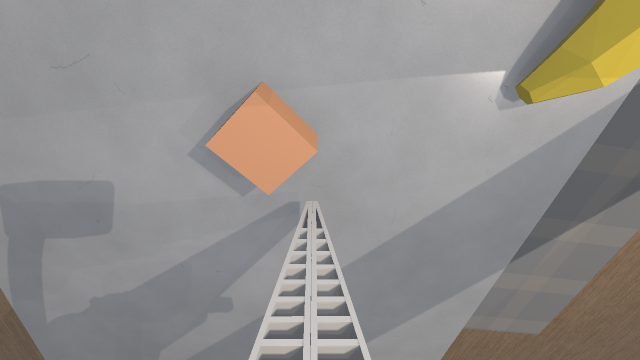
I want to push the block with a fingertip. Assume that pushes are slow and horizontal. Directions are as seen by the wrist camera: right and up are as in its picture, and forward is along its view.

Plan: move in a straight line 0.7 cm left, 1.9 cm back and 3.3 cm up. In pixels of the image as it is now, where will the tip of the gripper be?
(297, 151)

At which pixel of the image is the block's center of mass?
(265, 139)

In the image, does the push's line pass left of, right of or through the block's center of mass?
Right of it

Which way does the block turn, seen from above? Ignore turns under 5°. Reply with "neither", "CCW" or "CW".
CCW
